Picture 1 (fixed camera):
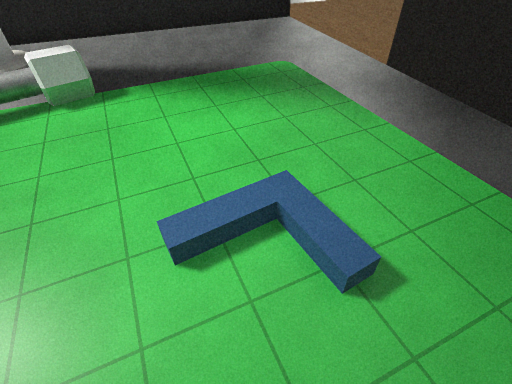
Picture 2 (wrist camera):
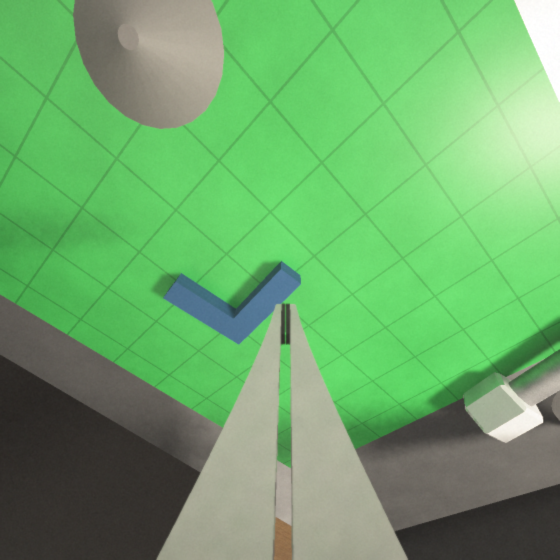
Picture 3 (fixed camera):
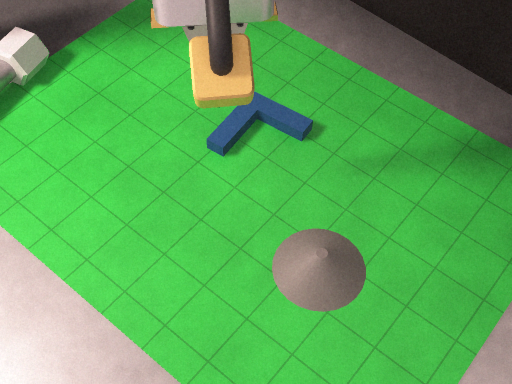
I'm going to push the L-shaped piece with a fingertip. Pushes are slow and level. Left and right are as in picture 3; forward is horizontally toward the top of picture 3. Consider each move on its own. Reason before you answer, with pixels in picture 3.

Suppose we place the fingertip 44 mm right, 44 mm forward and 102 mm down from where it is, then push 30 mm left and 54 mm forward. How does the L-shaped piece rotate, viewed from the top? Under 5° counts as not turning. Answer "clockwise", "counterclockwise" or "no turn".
Center of mass: [256, 121]
Path: [267, 143] to [237, 103]
Looking along the push, its line passes 5 mm left of the center of mass.
Pushing on the left turns it clockwise.
Answer: clockwise

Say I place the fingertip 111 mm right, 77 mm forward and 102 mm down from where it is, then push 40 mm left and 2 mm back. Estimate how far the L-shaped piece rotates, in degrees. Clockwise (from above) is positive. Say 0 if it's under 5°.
Center of mass: [256, 121]
Path: [331, 120] to [292, 121]
The line of the push goes through the center of mass.
The fingertip meets that side 53° from head-on, so it slides along it, and the force ends up left of the center of mass.
That turns it clockwise.
Answer: 11

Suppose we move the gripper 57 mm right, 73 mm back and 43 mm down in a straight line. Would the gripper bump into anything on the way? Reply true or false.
Path of the gripper's tip: [218, 105] to [286, 207]
Height above the table: 108 mm to 66 mm
Nothing is in the way.
Answer: false

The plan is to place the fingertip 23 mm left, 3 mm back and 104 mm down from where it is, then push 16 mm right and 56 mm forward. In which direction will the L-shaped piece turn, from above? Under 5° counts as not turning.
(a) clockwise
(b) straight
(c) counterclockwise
Center of mass: [256, 121]
Path: [197, 182] to [216, 137]
Looking along the push, its line passes 33 mm left of the center of mass.
Pushing on the left turns it clockwise.
Answer: a

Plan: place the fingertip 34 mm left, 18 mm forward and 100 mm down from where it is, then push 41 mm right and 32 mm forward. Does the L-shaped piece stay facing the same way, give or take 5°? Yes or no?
Center of mass: [256, 121]
Path: [186, 162] to [229, 137]
Looking along the push, its line passes 1 mm right of the center of mass.
That leaves almost no lever to turn it.
Answer: Yes

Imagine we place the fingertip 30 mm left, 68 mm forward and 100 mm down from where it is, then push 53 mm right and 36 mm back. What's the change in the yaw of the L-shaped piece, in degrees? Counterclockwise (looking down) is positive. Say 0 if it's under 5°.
Center of mass: [256, 121]
Path: [193, 123] to [246, 151]
Looking along the push, its line passes 40 mm right of the center of mass.
Pushing on the right turns it counterclockwise.
Answer: 37
